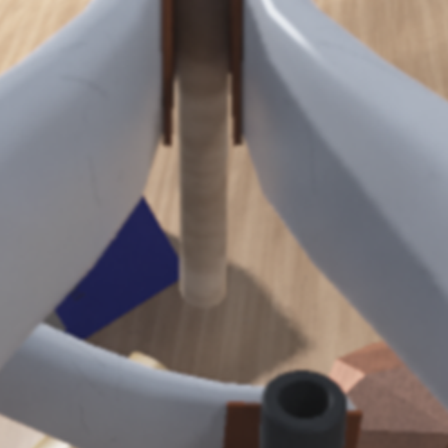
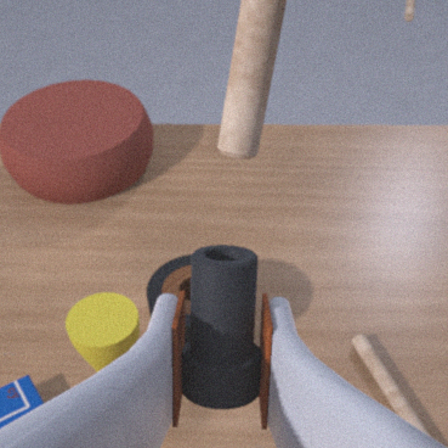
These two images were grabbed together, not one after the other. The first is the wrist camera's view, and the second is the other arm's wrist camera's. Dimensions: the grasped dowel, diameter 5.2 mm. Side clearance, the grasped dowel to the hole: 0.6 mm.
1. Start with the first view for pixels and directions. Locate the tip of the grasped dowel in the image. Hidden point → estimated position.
x=203, y=293
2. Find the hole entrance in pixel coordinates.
x=304, y=398
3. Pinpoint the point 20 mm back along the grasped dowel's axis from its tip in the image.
x=202, y=163
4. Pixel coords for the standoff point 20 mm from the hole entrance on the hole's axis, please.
x=310, y=267
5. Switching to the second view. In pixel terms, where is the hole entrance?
x=224, y=254
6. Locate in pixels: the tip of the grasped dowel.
x=236, y=155
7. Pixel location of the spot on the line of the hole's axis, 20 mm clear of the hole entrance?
x=228, y=116
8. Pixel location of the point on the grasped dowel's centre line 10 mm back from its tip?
x=251, y=70
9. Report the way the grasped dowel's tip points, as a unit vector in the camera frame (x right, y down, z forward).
[-0.17, 0.88, 0.43]
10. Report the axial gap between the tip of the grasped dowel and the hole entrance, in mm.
16.8
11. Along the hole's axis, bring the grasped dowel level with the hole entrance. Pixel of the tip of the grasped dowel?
x=232, y=281
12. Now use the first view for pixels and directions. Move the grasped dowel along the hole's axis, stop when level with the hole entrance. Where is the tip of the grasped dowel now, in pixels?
x=204, y=402
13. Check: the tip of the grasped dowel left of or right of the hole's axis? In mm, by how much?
12.0 mm left
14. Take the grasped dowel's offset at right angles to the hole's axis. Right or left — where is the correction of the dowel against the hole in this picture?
Right
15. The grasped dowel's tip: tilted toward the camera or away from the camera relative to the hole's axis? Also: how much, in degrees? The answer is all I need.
8° away
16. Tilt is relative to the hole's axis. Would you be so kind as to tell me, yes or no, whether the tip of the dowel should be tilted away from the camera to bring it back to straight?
No
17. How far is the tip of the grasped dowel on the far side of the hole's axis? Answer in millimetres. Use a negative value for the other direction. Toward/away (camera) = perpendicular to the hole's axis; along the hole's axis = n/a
-1.3
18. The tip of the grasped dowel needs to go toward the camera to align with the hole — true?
No
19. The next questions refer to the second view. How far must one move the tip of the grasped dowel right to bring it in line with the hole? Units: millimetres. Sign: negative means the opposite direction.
-1.2
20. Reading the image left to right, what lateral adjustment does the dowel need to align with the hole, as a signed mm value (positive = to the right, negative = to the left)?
-1.2 mm
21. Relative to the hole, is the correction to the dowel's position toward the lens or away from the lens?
Away from the lens
